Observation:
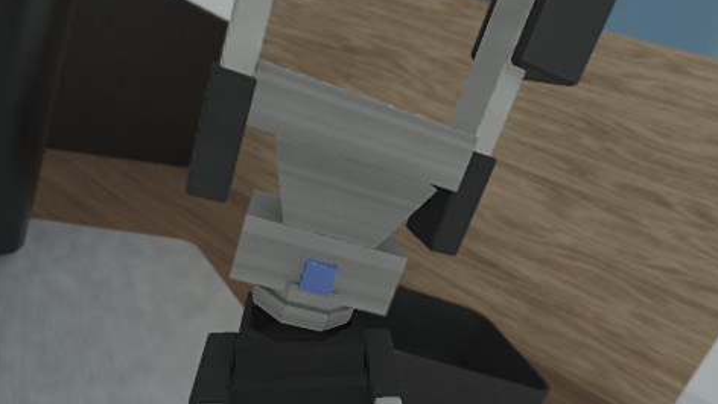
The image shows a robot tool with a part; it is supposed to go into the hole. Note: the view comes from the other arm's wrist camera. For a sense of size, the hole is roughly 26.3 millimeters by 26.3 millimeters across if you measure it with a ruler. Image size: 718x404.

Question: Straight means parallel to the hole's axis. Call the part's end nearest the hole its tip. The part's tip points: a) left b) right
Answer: a
